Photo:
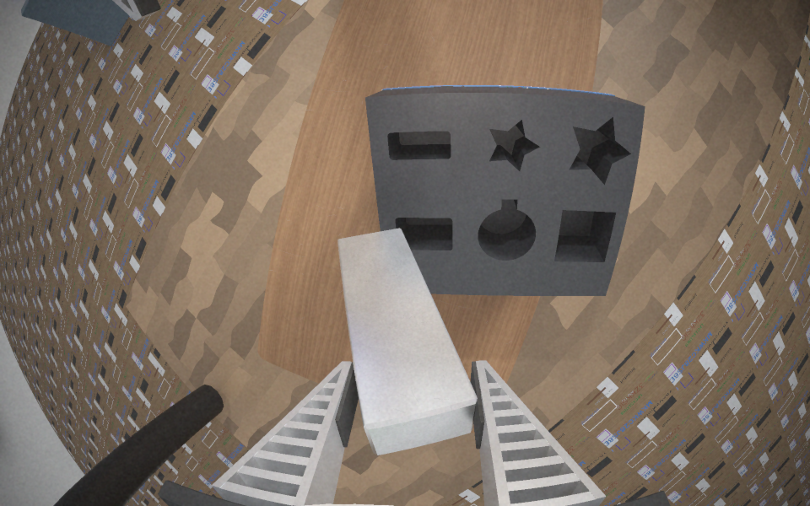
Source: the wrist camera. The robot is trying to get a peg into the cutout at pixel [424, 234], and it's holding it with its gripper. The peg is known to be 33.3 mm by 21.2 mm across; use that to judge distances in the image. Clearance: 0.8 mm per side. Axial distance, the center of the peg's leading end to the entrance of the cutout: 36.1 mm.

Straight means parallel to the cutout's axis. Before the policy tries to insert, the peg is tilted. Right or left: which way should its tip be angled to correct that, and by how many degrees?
Right, 21 degrees
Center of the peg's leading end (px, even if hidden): (371, 249)
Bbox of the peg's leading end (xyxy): [339, 229, 401, 269]
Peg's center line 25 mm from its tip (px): (379, 277)
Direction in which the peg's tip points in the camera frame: [-0.22, -0.52, 0.82]
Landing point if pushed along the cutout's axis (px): (385, 219)
